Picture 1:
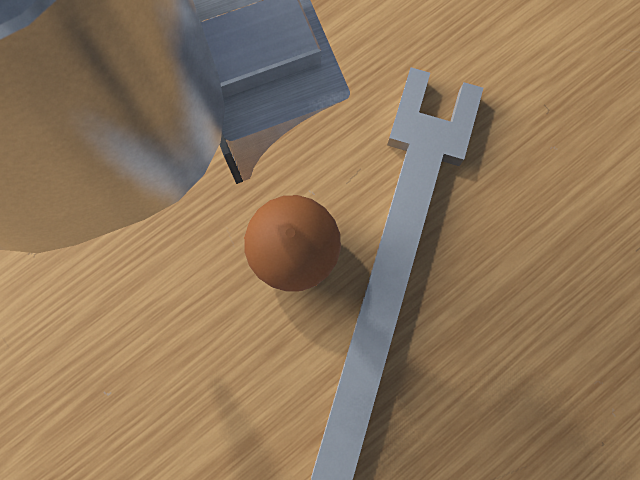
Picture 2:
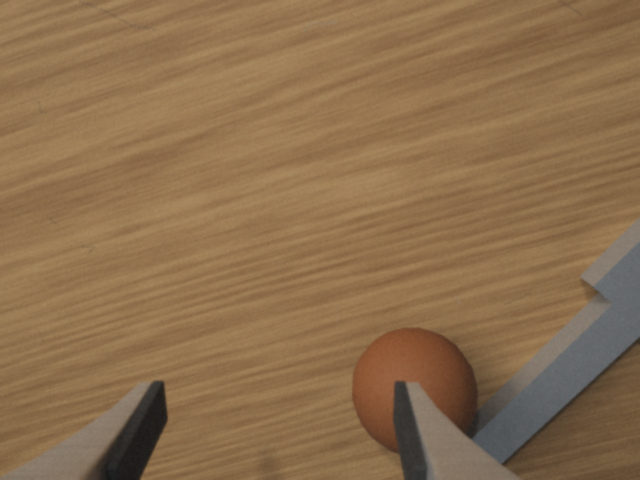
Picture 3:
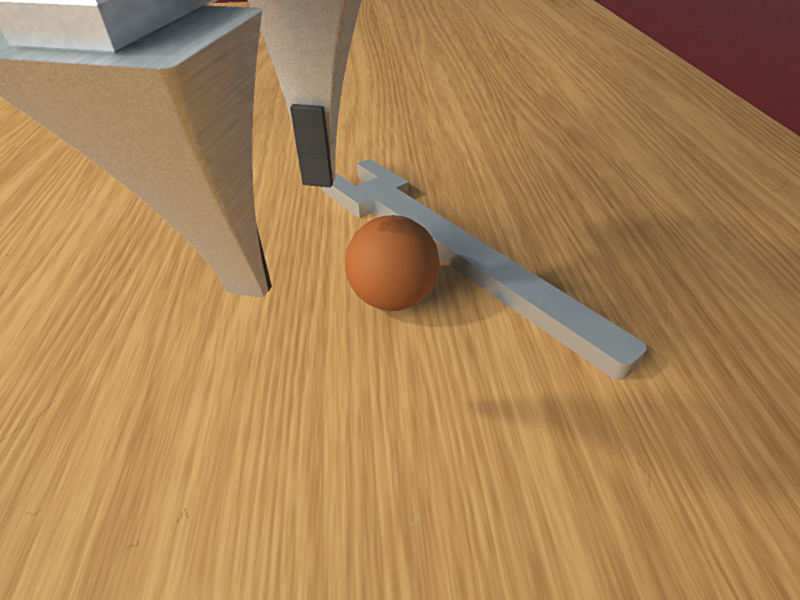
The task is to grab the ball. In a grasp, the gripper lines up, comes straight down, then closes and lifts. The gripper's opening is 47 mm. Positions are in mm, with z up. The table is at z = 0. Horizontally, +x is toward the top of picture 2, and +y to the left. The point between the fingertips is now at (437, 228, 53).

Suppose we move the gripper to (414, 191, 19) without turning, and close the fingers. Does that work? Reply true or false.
true
